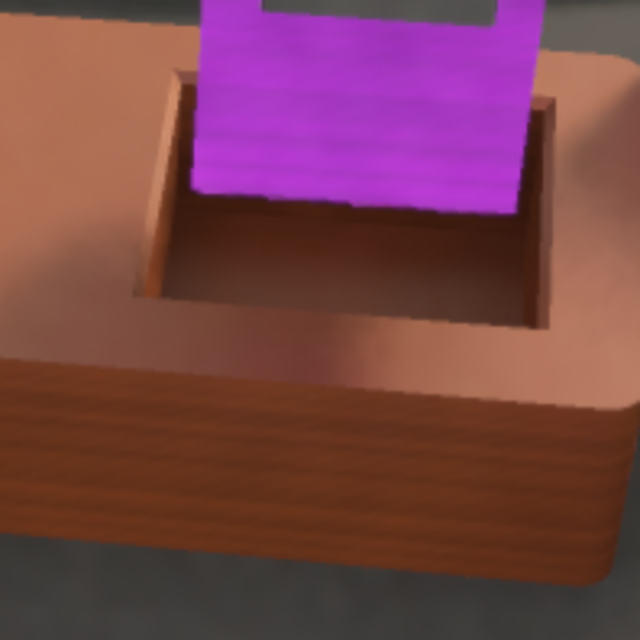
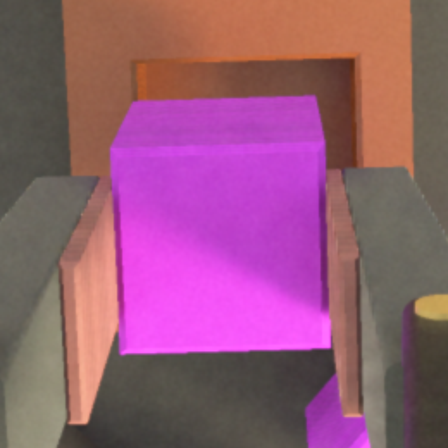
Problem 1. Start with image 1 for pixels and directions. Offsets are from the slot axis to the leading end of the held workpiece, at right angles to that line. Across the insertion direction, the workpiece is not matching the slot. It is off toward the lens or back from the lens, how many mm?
Toward the lens, 2.9 mm.
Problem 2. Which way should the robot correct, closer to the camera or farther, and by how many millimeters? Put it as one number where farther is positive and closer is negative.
+2.9 mm
